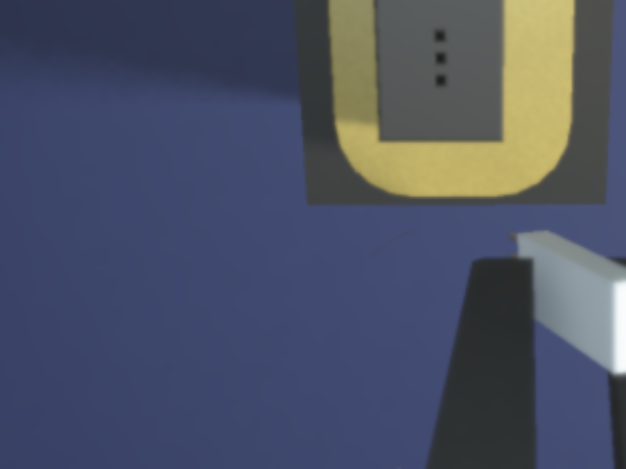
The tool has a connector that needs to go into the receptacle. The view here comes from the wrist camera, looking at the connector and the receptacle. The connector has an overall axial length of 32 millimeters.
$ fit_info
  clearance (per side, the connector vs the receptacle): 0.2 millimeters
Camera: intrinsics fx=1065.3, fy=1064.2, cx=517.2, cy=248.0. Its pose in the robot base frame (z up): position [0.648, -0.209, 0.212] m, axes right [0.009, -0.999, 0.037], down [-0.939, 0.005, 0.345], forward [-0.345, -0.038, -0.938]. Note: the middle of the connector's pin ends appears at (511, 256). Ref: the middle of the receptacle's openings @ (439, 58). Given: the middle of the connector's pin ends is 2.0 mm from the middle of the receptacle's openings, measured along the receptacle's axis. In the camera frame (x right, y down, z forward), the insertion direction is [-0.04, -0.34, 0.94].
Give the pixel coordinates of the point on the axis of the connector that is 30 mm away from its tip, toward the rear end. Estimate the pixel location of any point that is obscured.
(624, 322)

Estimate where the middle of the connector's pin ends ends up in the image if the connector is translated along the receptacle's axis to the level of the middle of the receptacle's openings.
(511, 250)

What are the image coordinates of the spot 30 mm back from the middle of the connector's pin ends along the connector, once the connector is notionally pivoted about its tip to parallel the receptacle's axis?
(521, 371)

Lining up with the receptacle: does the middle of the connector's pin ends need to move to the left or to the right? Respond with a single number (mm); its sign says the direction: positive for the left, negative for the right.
8

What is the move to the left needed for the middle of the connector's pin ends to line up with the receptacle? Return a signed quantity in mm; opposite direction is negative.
8

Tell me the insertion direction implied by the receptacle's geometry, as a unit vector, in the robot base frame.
[0.00, 0.00, -1.00]

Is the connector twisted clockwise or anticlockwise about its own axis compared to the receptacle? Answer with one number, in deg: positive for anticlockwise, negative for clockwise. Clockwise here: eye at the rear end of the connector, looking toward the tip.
0

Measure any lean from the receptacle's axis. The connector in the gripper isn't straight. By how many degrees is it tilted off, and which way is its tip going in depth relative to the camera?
8°, tip away from the camera

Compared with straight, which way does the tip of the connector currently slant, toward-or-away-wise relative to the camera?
Away from the camera

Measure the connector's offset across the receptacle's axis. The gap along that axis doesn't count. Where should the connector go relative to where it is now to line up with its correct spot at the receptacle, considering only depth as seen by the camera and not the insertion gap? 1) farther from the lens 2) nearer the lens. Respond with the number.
2

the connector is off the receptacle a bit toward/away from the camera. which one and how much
away, 23 mm

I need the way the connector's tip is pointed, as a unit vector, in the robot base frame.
[-0.13, 0.32, -0.94]

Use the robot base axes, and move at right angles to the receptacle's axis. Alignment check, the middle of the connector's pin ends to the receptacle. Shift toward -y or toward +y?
+y

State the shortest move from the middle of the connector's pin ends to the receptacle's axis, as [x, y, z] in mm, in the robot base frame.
[23.2, 8.2, 0.0]

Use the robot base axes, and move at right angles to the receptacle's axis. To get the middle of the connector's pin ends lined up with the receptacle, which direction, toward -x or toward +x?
+x

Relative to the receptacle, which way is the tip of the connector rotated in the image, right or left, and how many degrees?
Left, 19 degrees

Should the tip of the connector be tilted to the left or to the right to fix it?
The tip should be tilted to the right.
